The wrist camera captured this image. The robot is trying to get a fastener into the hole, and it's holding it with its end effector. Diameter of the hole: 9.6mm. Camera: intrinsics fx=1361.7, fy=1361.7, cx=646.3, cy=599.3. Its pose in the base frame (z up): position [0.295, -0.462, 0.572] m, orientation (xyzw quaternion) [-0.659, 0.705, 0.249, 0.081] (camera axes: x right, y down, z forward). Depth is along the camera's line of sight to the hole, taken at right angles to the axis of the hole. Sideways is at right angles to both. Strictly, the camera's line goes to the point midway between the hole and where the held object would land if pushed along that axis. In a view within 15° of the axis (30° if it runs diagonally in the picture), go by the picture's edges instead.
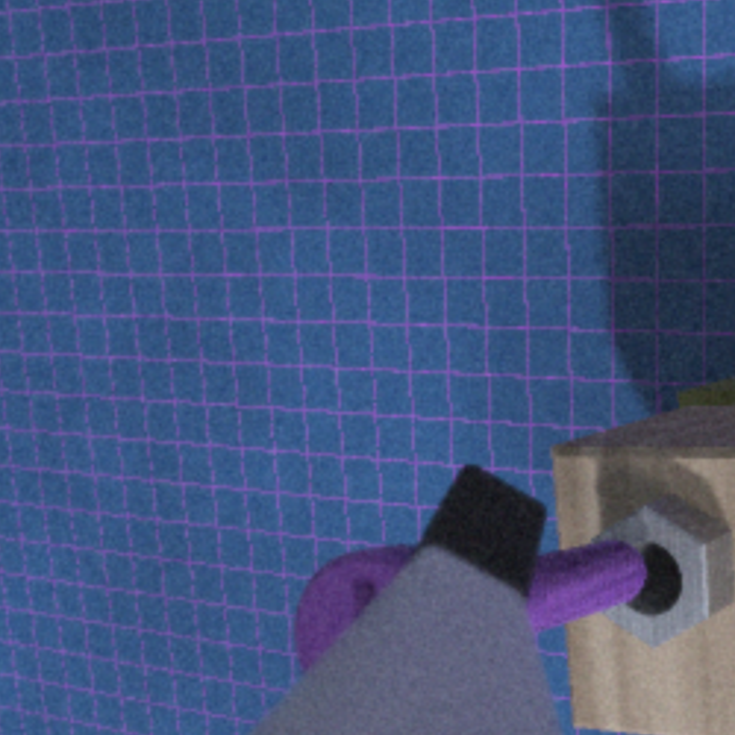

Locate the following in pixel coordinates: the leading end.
[616, 571]

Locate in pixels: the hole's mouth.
[647, 578]

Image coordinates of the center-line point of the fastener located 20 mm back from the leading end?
[547, 590]

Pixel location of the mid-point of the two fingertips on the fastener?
[425, 622]

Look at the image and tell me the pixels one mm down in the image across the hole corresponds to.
8.0

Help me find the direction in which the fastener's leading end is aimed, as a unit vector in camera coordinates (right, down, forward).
[0.35, -0.12, 0.93]

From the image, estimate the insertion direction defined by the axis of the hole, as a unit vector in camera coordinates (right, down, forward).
[0.44, -0.24, 0.86]

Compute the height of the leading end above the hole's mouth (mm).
4.6 mm

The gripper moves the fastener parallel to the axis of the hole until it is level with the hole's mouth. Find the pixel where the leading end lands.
[633, 562]

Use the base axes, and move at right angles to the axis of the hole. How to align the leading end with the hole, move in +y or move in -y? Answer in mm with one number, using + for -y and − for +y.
+1.7

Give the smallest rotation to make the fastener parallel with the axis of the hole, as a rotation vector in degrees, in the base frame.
[-6, -7, 0]

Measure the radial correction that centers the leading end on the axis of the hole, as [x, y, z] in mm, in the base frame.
[-2.1, -1.7, 0.0]

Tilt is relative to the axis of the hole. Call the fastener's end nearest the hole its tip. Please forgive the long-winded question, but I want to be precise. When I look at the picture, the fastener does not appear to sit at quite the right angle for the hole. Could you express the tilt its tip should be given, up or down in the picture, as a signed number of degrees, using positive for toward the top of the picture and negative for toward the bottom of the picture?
+4°

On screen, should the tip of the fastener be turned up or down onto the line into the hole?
up

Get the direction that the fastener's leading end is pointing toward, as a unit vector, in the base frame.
[-0.12, 0.11, -0.99]

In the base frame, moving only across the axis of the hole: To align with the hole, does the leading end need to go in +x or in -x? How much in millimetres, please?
-x, 2.1 mm

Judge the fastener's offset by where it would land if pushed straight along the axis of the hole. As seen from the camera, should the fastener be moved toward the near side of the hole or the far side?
near

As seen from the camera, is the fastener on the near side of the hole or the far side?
far

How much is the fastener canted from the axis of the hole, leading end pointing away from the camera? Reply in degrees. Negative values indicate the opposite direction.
+9

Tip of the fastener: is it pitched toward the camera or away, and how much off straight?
Away, 9°
